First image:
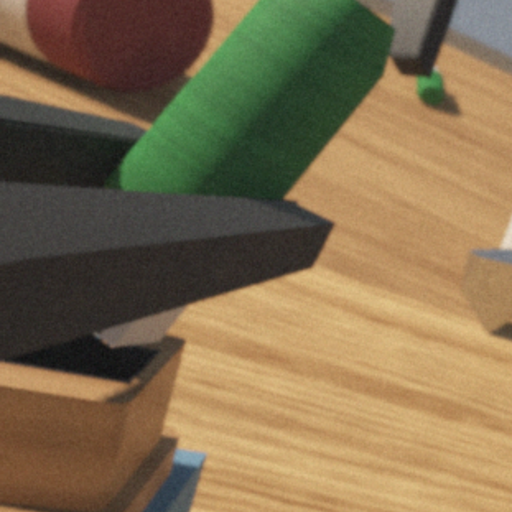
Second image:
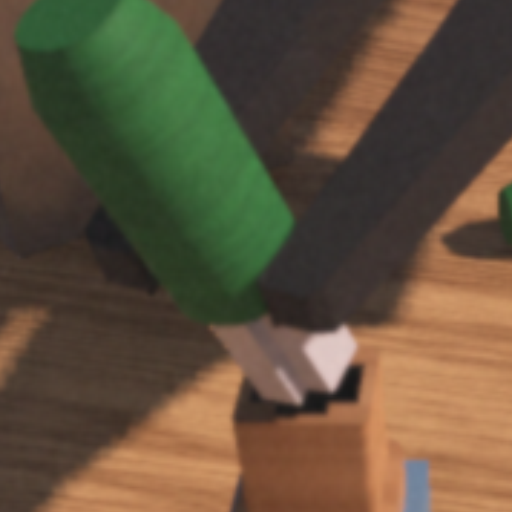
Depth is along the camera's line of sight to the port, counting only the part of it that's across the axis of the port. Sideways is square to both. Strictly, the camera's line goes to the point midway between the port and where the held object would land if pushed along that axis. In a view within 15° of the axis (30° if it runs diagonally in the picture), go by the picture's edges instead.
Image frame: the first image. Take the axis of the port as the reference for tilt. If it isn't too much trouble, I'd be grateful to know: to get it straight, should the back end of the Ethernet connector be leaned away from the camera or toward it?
Toward
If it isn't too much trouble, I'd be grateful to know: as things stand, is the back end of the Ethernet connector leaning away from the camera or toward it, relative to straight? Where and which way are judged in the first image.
Away
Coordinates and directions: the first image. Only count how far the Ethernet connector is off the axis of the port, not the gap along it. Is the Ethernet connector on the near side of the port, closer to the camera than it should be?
No
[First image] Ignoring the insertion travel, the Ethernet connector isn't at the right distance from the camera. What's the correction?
Bring it closer to the camera.
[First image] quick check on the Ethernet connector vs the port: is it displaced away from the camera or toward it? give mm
away from the camera, 2 mm
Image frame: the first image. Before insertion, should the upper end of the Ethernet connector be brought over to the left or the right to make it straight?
left
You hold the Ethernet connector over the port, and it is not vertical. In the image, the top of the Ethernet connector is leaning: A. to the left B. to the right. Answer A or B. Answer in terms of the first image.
B
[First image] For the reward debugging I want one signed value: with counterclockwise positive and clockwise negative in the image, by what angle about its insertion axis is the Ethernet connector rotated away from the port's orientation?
-23°
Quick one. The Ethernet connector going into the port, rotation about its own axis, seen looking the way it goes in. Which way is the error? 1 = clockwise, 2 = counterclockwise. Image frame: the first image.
1
